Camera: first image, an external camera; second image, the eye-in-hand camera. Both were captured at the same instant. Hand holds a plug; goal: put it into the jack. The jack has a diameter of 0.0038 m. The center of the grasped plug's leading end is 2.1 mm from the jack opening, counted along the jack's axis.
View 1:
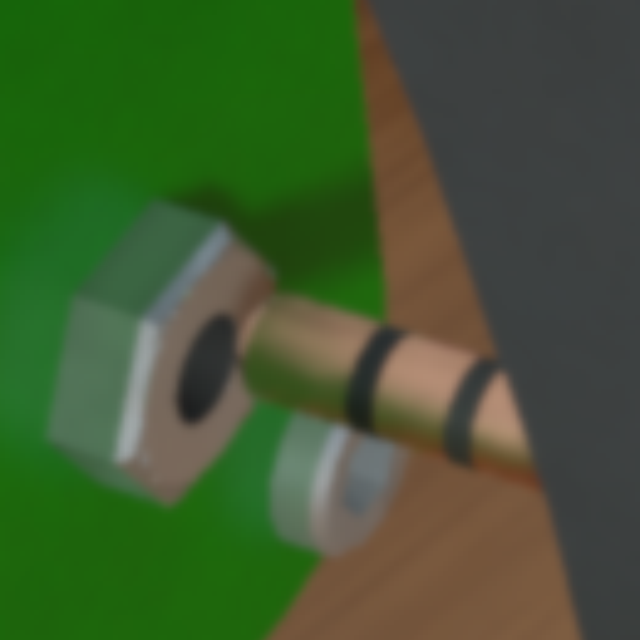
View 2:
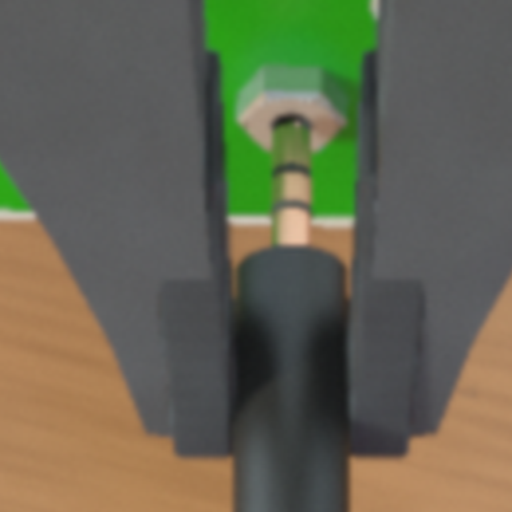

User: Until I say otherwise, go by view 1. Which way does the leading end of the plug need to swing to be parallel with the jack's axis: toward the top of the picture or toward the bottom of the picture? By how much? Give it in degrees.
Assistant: up, 1 degree
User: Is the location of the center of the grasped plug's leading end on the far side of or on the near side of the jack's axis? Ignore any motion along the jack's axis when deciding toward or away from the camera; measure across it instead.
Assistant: near side
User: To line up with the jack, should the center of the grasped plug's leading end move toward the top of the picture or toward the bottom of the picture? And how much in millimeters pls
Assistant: down, 1 mm
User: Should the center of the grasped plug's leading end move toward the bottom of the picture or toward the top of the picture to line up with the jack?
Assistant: down
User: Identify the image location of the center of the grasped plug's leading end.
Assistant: [256, 341]
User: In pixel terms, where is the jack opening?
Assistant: [205, 368]
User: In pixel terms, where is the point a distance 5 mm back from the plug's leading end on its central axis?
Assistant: [394, 385]
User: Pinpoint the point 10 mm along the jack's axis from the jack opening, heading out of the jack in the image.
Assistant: [477, 463]
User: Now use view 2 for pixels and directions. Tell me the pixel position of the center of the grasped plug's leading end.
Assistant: [291, 131]
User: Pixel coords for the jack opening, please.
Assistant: [291, 125]
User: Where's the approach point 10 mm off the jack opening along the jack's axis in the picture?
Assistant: [288, 226]
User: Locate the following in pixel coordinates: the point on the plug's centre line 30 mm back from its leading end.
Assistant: [291, 447]
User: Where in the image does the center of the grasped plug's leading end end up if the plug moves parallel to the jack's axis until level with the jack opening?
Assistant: [292, 110]
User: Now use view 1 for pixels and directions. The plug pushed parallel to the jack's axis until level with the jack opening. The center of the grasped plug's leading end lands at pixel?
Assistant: [199, 321]
